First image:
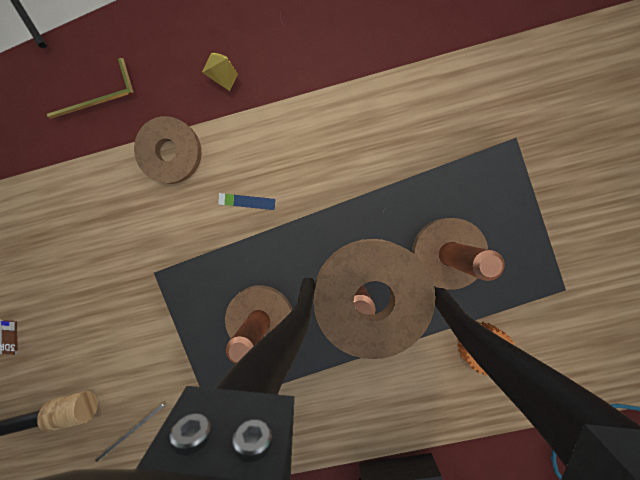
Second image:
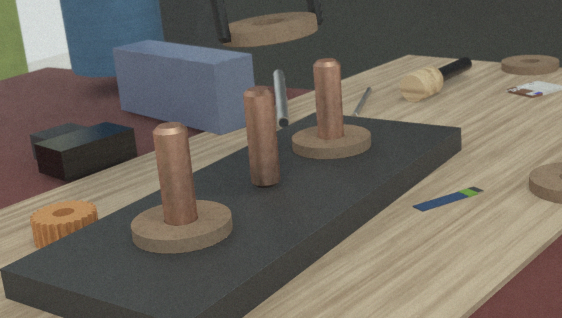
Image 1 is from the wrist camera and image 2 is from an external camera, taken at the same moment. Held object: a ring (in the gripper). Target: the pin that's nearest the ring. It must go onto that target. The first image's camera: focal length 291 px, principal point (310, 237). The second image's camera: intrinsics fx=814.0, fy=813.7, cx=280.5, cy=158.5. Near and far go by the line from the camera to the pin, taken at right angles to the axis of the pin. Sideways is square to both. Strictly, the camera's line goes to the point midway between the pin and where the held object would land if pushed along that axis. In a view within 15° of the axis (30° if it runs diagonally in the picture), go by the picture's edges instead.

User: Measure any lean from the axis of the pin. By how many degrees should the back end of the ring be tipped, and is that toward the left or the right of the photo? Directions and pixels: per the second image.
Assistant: 3.9°, toward the right.

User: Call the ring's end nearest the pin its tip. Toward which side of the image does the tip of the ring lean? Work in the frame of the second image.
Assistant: Right

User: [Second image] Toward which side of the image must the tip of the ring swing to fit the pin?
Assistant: Left

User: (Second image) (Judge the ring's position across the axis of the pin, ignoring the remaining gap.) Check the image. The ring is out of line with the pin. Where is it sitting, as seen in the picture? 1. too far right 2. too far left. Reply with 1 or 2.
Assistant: 1

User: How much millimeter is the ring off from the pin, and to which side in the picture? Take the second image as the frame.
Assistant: 8 mm to the right

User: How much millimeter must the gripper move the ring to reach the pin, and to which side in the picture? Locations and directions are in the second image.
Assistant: 8 mm to the left

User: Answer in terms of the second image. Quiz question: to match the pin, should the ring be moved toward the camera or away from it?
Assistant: Away from it

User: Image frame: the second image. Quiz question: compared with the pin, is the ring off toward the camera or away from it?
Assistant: Toward it

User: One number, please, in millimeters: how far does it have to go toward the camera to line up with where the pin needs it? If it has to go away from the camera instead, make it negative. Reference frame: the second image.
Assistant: -12 mm
